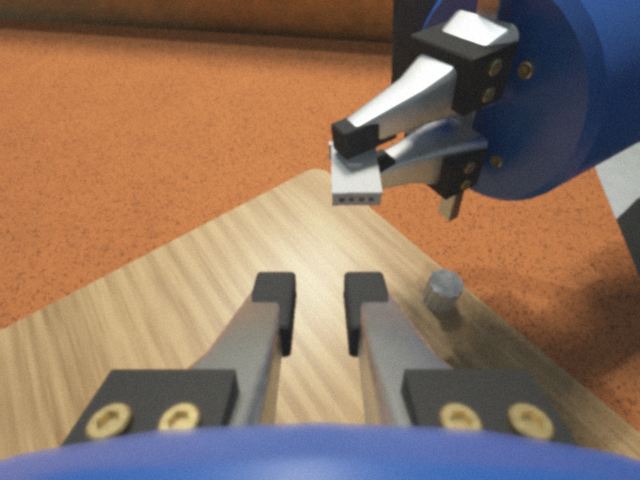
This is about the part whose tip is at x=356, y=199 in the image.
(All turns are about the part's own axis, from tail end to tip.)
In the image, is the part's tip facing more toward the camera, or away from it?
toward
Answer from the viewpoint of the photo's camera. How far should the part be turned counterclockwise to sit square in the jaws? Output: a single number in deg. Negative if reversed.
6.1
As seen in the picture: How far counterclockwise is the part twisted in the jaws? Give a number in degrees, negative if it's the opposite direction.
-6.1
